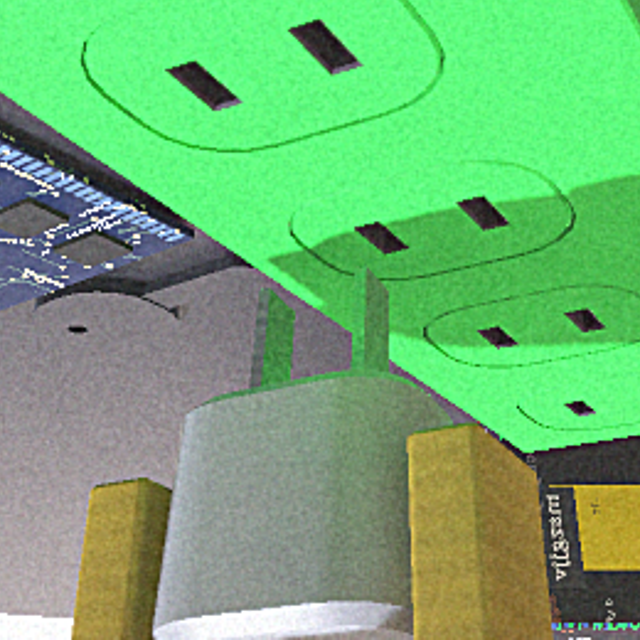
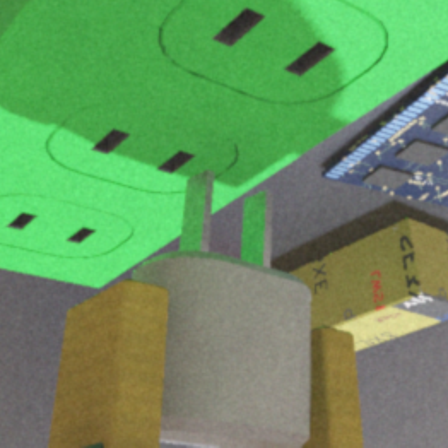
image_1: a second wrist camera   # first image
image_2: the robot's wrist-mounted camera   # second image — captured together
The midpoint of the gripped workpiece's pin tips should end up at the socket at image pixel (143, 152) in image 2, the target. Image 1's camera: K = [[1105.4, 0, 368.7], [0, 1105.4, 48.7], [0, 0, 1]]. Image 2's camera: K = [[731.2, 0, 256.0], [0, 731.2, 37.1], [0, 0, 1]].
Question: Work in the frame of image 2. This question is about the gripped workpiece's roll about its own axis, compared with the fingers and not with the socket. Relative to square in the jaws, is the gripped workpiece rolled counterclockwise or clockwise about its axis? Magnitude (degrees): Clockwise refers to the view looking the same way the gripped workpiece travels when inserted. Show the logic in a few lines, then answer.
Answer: Across its tip, its midline runs from x=197, y=172 to x=261, y=195
Square in the fingers, that would run from x=197, y=172 to x=261, y=195
So it's rolled about 0°
Answer: 0 deg

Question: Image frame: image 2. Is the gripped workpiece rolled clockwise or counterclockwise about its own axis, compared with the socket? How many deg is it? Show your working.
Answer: Across its tip, its midline runs from x=197, y=172 to x=261, y=195
Matched to the socket, that would run from x=196, y=173 to x=262, y=195
So it's rolled about 2° clockwise
Answer: 2 deg clockwise

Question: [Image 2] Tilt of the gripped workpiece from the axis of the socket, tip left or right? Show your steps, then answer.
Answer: Tip at x=230, y=184
30 mm back along its center line: x=217, y=369
If it were straight, that would be at x=233, y=365
The difference has a component of 15.9 px left
At about 6.61 px/mm, that's 15.9 / 6.61 = 2.4 mm
Its tail end leans asin(2.4 / 30) = 5° that way, so its tip points right
Answer: right

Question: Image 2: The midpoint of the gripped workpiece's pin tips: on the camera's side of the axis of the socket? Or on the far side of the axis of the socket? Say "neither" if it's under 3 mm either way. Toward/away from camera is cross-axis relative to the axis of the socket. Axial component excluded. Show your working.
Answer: Image 2: tip at x=230, y=184, socket at x=143, y=152
Image 1: tip at x=324, y=288, socket at x=431, y=226
Let g be the gap along the axis, d the offset away from image 2's camera, and s the offset to the right in image 2
s ≈ 15.0 mm
In image 2 it looks 4.9 mm out along the axis: 0.87 g + 0.49 d - 0.03 s = 4.9
In image 1 it looks -13.2 mm across the axis (right is positive): -0.82 d - 0.57 s = -13.2
Solving: g = 3.0 mm, d = 5.7 mm
Answer: far side

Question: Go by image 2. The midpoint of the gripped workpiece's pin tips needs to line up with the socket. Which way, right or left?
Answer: left

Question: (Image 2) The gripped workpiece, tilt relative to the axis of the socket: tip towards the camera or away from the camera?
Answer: towards

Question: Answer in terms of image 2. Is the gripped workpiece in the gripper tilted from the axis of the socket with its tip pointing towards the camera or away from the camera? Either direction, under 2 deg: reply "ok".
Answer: towards

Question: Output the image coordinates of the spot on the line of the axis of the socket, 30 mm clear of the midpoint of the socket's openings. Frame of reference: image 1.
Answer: x=447, y=503

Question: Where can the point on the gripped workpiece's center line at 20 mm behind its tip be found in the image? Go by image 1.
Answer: x=315, y=453

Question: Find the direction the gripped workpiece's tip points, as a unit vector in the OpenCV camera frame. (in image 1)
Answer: [0.02, -0.74, 0.67]

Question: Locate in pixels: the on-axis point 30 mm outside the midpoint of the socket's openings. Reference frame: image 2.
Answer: x=132, y=334

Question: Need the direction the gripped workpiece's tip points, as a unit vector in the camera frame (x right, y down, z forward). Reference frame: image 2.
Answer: [0.05, -0.83, 0.55]

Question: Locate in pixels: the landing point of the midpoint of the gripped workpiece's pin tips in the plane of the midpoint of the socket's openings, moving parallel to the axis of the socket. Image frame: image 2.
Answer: x=230, y=169

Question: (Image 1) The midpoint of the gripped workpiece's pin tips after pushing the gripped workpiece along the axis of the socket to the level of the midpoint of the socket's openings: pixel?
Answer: x=324, y=265
